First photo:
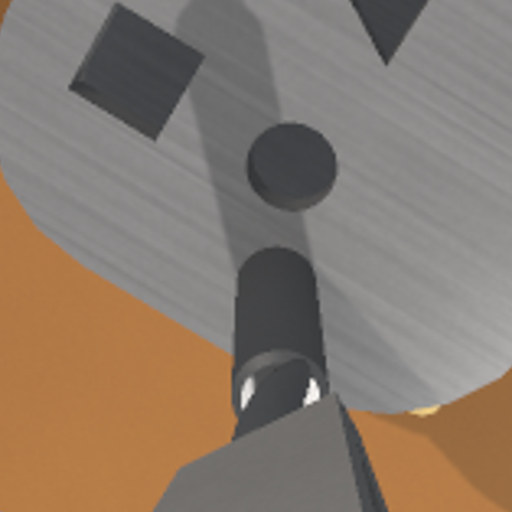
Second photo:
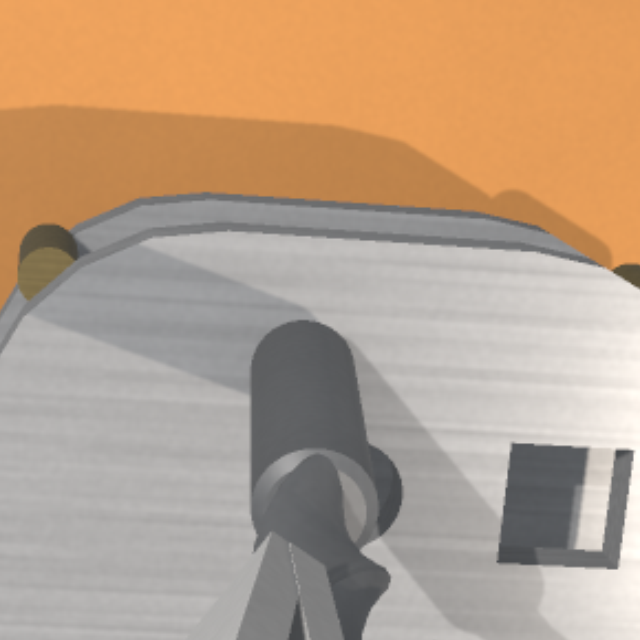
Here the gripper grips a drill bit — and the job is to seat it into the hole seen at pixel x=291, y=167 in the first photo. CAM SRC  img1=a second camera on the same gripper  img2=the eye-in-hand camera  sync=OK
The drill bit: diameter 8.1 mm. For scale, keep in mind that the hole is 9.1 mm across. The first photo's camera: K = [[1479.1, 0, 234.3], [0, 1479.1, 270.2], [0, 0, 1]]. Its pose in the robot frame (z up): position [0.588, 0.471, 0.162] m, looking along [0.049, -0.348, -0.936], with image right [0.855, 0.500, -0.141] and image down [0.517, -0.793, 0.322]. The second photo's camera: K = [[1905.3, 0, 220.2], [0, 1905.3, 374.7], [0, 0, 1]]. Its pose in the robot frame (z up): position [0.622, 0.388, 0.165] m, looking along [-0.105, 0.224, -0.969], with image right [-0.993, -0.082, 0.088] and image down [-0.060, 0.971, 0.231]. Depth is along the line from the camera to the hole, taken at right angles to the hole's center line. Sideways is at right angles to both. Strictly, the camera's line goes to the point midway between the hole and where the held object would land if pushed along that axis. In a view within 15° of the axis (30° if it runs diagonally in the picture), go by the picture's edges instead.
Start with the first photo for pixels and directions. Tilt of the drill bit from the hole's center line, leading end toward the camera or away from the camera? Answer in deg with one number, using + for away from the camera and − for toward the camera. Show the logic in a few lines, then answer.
Leading end at (276, 282)
30 mm back along its center line: (280, 396)
If it were straight, that would be at (234, 403)
The difference has a component of 20.6 px toward the camera
At about 11.11 px/mm, that's 20.6 / 11.11 = 1.9 mm
Its rear end leans asin(1.9 / 30) = 4° that way, so its leading end points away from the camera
Answer: 4
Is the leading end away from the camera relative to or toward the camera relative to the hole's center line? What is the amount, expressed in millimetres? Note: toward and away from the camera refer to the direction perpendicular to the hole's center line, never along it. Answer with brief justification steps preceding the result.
The first photo: leading end at (276, 282), hole at (291, 167)
The second photo: leading end at (302, 367), hole at (346, 494)
Let g be the gap along the axis, d the offset away from the first photo's camera, and s the offset to the right in the first photo
s ≈ 2.6 mm
In the first photo it looks 11.3 mm out along the axis: 0.28 g + 0.96 d - 0.03 s = 11.3
In the second photo it looks -10.4 mm out along the axis: 0.33 g - 0.88 d - 0.33 s = -10.4
Solving: g = 1.5 mm, d = 11.4 mm
Answer: away, 11.4 mm
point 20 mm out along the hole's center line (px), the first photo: (267, 226)
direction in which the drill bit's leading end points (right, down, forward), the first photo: [0.02, -0.30, 0.95]
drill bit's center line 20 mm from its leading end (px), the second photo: (310, 454)
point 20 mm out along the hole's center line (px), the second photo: (390, 578)
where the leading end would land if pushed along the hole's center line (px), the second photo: (299, 362)
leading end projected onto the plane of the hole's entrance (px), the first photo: (278, 277)
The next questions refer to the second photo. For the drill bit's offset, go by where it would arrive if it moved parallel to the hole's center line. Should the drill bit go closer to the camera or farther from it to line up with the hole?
Farther
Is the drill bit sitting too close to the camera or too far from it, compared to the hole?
Too close
